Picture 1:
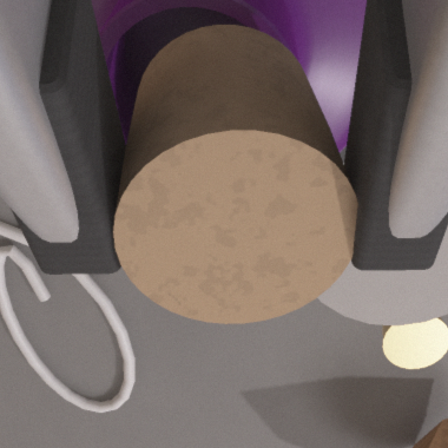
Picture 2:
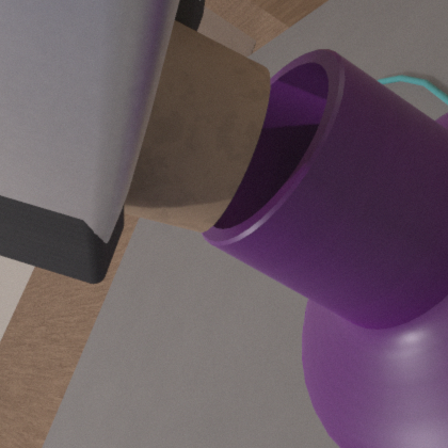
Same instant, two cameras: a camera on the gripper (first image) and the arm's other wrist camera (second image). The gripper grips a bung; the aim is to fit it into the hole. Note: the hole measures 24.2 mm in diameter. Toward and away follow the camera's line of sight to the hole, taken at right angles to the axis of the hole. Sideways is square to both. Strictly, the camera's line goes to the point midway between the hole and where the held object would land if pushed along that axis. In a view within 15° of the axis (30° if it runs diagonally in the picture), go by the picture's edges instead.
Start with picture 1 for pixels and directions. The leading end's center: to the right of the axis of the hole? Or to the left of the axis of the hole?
right

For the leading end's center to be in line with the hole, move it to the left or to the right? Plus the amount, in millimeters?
left, 4 mm

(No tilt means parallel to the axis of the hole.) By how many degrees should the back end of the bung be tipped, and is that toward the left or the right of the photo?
6°, toward the left.

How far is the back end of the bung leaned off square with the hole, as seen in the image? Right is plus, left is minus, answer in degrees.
6°

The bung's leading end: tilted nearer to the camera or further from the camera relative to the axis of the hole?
nearer

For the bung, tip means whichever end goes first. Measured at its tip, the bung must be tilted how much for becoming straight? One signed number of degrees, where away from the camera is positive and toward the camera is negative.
+10°

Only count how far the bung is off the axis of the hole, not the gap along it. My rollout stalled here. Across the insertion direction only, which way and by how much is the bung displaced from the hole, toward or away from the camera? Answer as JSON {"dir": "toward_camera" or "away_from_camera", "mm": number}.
{"dir": "toward_camera", "mm": 2}
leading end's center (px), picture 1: [224, 110]
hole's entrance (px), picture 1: [193, 106]
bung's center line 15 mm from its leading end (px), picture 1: [232, 183]
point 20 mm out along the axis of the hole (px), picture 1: [182, 171]
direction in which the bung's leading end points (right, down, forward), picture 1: [-0.09, -0.75, 0.66]
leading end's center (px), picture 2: [229, 150]
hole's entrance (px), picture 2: [261, 145]
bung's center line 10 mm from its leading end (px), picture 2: [153, 122]
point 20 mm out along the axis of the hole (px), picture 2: [131, 64]
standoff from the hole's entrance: 5 mm
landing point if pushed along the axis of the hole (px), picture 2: [259, 168]
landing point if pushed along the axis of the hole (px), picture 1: [225, 97]
